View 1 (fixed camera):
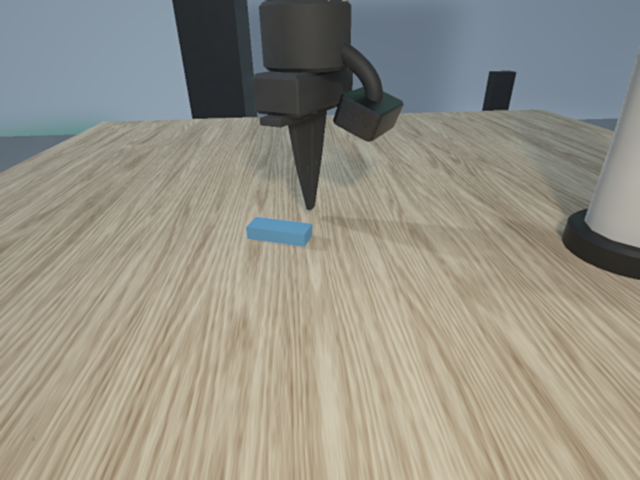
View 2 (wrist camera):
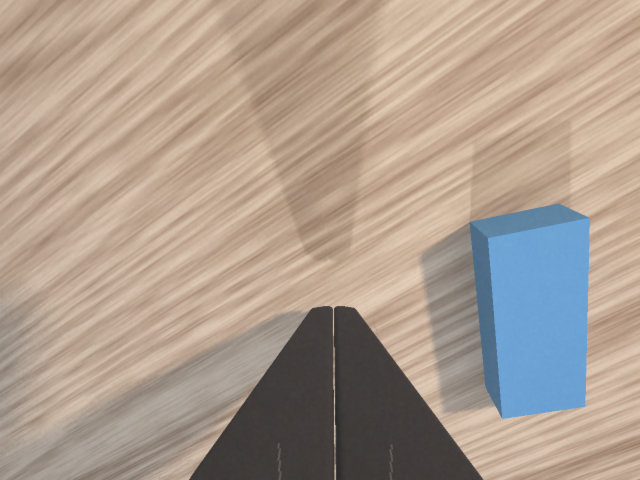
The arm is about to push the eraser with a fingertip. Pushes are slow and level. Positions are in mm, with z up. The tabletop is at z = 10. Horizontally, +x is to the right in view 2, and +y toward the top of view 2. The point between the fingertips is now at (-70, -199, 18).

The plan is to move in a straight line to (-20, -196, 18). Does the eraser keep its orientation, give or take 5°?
No

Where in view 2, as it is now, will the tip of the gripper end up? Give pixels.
(534, 301)

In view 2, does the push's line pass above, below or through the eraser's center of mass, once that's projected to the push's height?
Above it
